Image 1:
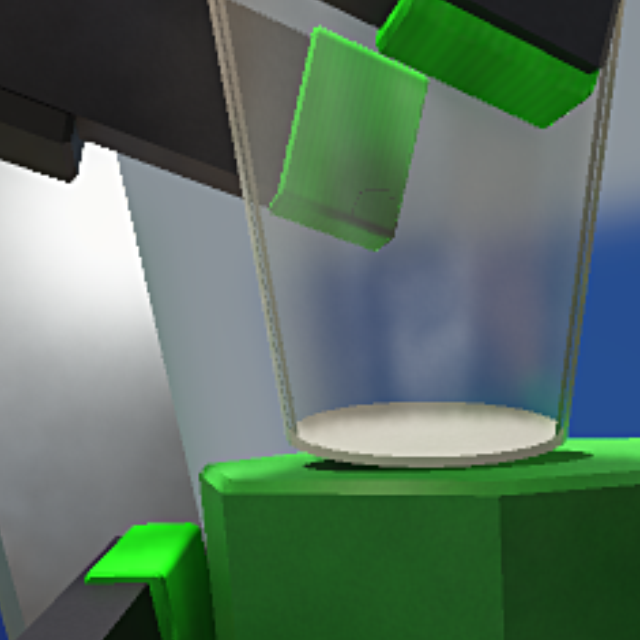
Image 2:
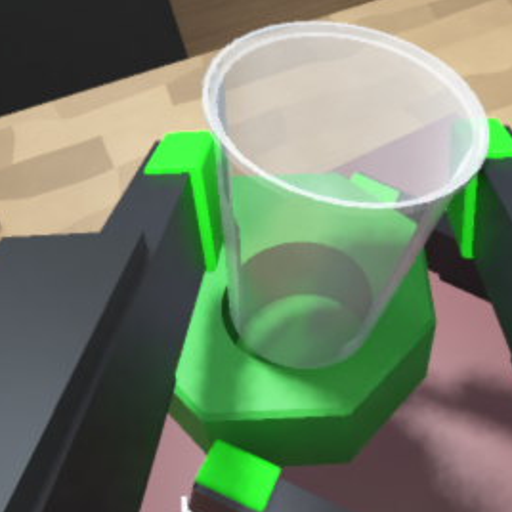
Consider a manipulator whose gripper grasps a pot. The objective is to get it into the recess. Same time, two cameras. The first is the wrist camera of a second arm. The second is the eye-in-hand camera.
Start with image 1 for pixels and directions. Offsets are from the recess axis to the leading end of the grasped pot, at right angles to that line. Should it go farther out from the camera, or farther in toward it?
Farther out from the camera, 3.0 mm.
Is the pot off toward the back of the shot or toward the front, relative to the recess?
Toward the front
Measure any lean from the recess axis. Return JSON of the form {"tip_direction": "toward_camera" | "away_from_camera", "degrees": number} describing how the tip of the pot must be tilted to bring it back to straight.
{"tip_direction": "toward_camera", "degrees": 10}
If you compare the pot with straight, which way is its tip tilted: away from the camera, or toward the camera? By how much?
Away from the camera, 10 degrees
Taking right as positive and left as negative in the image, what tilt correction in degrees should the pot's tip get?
2°
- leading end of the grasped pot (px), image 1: (428, 432)
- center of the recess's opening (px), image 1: (450, 458)
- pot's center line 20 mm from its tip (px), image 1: (426, 282)
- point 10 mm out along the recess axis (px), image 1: (446, 388)
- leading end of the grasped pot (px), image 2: (303, 301)
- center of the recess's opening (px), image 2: (297, 299)
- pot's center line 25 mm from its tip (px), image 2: (317, 243)
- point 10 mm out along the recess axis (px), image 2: (295, 277)
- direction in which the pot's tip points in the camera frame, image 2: [-0.19, 0.69, 0.70]
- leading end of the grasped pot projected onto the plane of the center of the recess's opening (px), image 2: (304, 310)
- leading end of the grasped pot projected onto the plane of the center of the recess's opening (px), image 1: (430, 461)
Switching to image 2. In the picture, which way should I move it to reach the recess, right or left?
left
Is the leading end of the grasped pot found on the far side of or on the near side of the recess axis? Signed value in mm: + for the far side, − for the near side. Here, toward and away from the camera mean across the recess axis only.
-3.8
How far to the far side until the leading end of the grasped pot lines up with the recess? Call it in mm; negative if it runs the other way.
3.8
